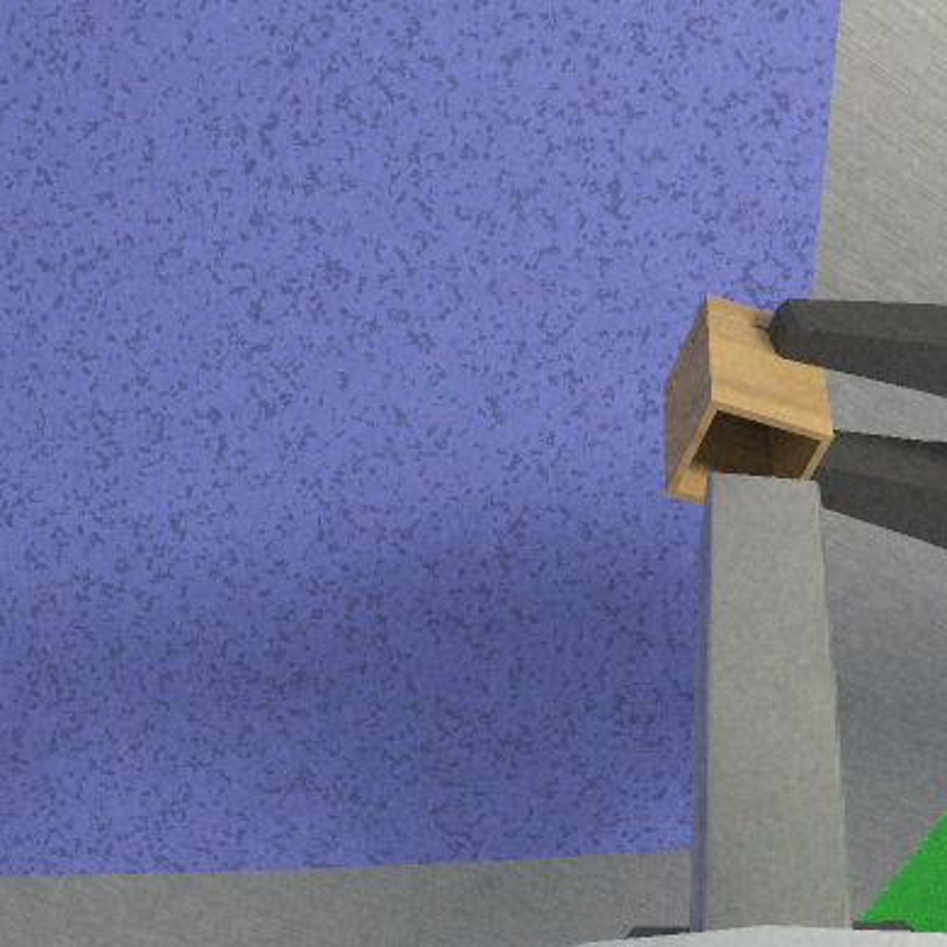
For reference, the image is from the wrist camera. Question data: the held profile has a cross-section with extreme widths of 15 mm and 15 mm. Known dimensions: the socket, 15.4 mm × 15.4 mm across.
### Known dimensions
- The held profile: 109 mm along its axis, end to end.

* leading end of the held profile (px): (757, 519)
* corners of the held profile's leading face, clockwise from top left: (707, 471), (821, 481), (804, 565), (696, 556)
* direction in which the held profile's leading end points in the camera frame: [0.00, -0.70, 0.71]
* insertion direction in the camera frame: [-0.04, -0.73, 0.69]
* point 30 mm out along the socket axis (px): (760, 624)
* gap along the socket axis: 8 mm
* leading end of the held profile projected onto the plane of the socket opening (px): (754, 480)
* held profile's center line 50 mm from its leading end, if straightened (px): (782, 828)
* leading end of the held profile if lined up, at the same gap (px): (751, 505)
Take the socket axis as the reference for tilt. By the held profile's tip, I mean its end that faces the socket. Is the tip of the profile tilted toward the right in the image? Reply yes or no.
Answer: yes
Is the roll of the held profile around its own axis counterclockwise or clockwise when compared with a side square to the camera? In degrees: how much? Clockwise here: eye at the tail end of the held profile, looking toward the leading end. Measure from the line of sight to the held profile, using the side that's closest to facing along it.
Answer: clockwise, 8°
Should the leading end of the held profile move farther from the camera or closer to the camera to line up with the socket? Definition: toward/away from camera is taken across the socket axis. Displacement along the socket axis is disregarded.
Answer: closer
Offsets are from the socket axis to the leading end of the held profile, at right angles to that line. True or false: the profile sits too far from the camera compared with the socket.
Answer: True
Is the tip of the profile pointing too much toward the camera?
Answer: No
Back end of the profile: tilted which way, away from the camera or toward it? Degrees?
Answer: Toward the camera, 2°
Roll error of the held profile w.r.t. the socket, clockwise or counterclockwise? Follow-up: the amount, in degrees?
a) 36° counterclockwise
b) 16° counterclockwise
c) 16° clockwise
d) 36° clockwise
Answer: b
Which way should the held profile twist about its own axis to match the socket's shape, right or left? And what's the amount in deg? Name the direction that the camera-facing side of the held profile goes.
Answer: right, 16°
